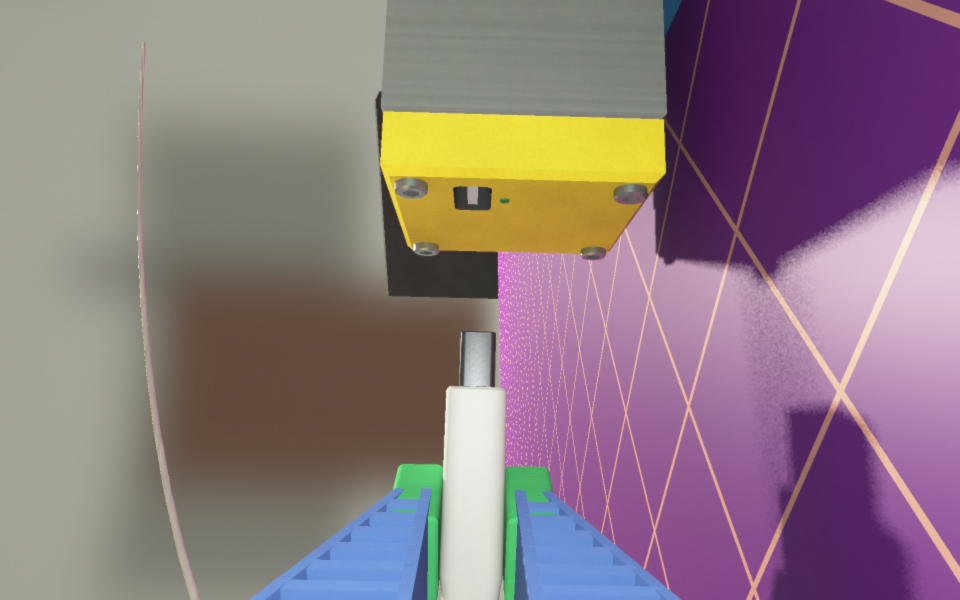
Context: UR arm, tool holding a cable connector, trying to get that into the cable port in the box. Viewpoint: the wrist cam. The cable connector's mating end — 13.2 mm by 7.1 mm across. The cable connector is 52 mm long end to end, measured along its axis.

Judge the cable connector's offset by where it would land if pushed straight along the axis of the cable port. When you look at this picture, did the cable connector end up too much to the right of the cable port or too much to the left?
right
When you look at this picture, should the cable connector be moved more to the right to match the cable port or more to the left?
left
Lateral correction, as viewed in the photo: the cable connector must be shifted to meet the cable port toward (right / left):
Left
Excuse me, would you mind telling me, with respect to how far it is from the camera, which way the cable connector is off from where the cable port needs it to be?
Too far from the camera
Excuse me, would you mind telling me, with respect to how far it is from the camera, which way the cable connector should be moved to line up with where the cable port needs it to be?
Nearer the camera
